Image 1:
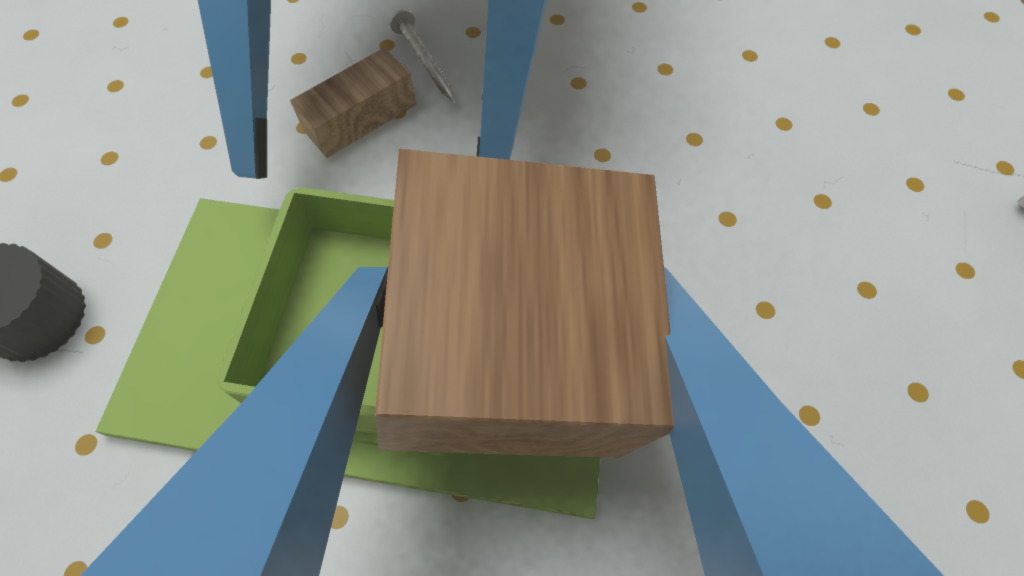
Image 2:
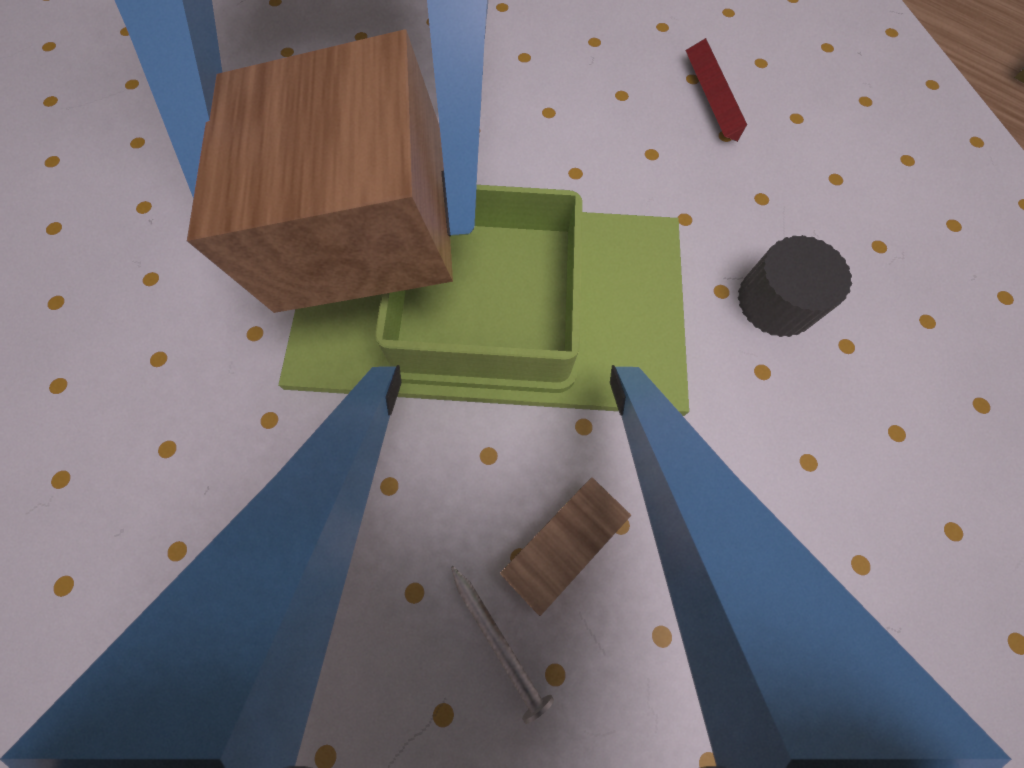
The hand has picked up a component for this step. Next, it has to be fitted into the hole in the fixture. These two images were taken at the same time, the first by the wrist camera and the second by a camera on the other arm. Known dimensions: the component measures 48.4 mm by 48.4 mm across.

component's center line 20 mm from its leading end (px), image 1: (519, 305)
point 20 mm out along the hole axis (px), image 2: (481, 217)
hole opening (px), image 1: (364, 295)
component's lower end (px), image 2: (362, 222)
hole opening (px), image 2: (484, 263)
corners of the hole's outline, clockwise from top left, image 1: (294, 192), (489, 220), (448, 418), (223, 381)
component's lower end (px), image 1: (503, 339)
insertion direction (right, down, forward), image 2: [-0.01, 0.33, 0.94]

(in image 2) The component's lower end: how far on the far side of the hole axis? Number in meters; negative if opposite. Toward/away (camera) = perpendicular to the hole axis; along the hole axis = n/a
0.018

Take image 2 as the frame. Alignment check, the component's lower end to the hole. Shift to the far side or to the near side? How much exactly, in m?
near side, 0.018 m
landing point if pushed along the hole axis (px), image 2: (367, 233)
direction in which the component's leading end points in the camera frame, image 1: [-0.17, 0.39, 0.90]
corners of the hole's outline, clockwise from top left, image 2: (406, 185), (575, 195), (571, 351), (382, 339)

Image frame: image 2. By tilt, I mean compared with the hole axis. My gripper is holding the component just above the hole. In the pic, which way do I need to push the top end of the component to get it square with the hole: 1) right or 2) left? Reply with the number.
1

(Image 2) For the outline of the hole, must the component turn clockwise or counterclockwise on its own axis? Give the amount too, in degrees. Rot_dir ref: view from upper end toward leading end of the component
clockwise, 9.3 deg

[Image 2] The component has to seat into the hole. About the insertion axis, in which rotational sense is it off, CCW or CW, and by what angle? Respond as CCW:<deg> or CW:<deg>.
CCW:9.3
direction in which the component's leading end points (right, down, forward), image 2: [0.16, 0.35, 0.92]
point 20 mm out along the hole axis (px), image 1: (344, 254)

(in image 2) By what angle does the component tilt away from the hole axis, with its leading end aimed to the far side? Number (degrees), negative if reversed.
-3.7

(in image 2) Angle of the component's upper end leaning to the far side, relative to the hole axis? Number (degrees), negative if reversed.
3.7
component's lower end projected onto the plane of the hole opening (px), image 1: (503, 348)
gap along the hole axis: 0.005 m

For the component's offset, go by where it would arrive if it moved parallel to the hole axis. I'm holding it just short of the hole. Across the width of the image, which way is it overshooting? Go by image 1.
To the right.

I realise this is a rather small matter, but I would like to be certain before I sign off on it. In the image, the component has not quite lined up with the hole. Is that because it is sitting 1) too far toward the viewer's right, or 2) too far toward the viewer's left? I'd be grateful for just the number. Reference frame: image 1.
1
